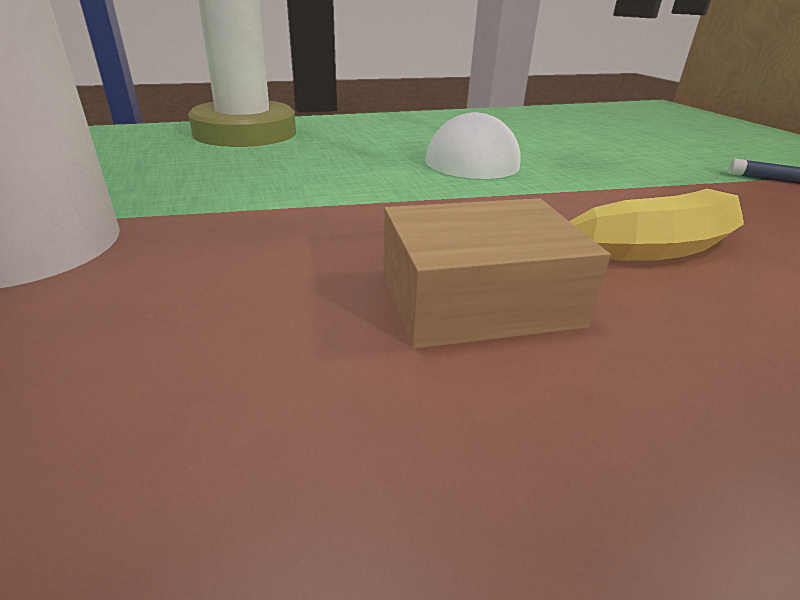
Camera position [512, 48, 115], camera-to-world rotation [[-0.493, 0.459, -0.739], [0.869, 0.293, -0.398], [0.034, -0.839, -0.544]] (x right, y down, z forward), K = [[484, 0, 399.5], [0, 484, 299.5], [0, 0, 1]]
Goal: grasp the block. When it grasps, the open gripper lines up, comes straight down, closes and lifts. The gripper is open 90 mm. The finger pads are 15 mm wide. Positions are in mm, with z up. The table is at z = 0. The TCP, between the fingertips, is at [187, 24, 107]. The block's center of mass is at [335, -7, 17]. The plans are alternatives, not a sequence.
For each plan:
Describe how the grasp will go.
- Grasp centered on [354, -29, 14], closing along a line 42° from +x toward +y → It's held firmly, and lifts cleanly.
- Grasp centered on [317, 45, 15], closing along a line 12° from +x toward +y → A finger hits the banana on the way in.
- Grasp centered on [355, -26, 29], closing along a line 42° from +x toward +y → It's held firmly, and lifts cleanly.
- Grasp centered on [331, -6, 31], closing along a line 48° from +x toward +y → It's held firmly, and lifts cleanly.
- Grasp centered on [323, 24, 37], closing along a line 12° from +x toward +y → The fingers miss it, and close on air.
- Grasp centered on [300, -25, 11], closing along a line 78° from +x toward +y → A finger hits the block on the way in.
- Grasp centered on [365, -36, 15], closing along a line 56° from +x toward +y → It slips out as the fingers close.
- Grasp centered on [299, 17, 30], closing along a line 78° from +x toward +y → It slips out as the fingers close.
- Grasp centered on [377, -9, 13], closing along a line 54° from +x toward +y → A finger hits the block on the way in.
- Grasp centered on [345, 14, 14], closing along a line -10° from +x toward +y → It slips out as the fingers close.
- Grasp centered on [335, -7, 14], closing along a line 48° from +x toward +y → It's held firmly, and lifts cleanly.
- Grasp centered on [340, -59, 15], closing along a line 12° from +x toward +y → It slips out as the fingers close.
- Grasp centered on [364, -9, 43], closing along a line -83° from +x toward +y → The fingers miss it, and close on air.
